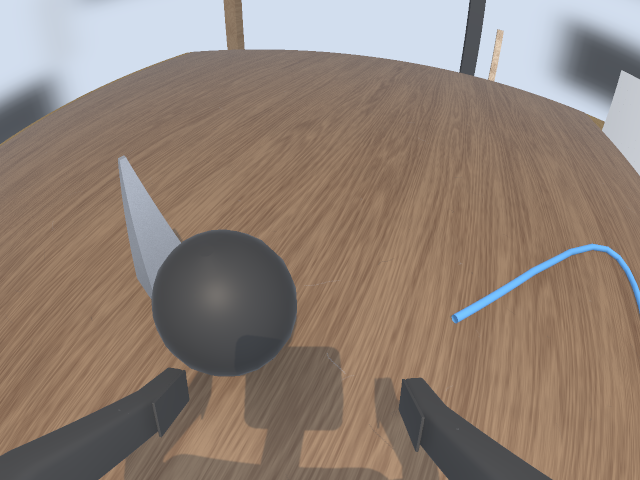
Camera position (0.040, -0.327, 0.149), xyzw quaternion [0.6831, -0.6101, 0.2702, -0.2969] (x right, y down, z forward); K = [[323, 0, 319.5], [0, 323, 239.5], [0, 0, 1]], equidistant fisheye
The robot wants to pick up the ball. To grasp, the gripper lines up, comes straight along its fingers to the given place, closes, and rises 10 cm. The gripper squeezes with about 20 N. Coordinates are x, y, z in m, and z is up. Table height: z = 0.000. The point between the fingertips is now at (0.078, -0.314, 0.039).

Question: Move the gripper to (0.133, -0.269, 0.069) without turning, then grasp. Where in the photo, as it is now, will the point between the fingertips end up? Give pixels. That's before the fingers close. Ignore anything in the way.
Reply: (201, 220)

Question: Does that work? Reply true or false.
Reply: false
